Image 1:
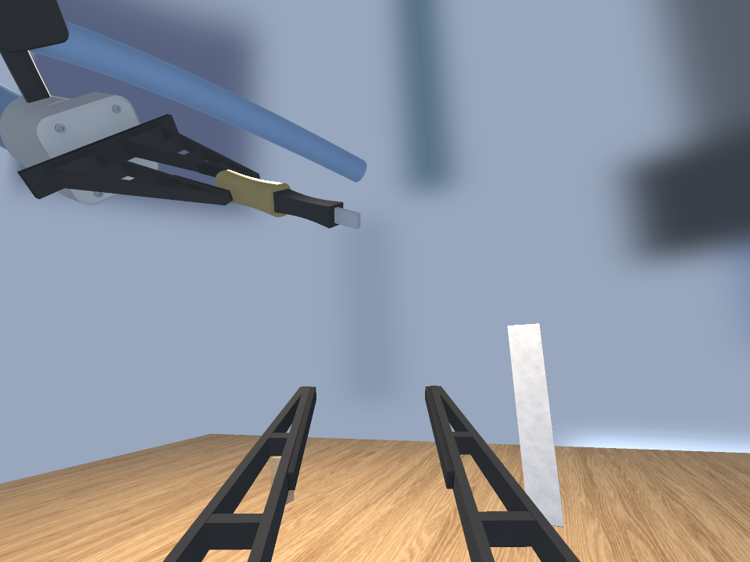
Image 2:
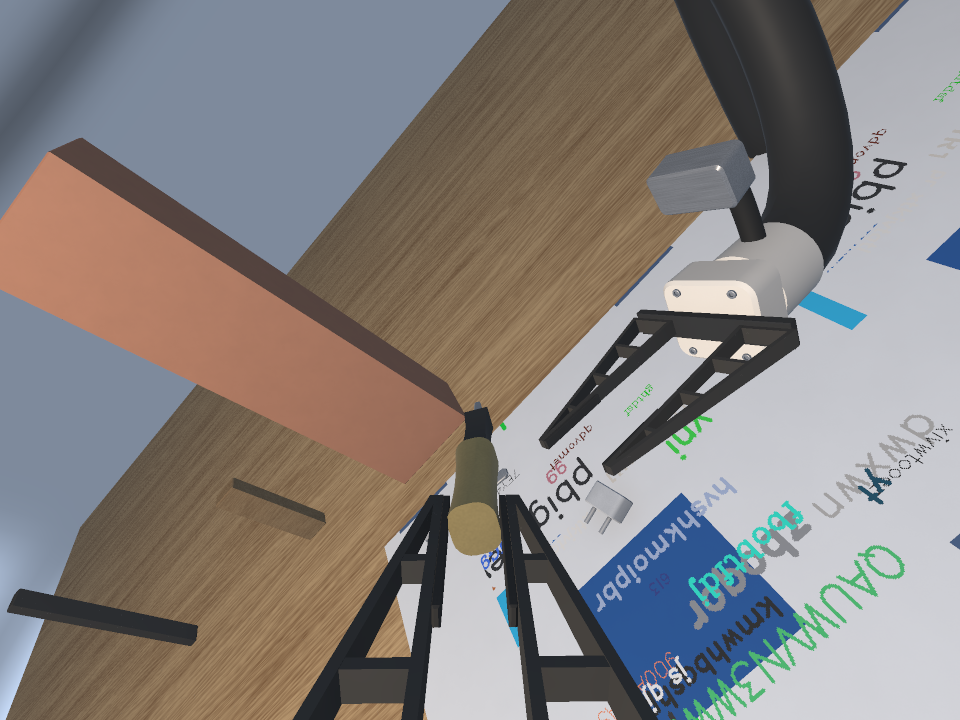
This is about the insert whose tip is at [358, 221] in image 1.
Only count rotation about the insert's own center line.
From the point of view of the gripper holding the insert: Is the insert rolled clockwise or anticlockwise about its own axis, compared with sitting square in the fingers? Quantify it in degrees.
anticlockwise, 15°
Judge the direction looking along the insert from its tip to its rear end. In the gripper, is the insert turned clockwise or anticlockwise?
clockwise
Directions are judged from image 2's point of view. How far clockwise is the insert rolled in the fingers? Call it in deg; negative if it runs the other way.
-15
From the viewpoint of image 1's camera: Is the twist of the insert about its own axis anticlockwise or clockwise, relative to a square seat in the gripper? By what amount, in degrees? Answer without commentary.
clockwise, 15°
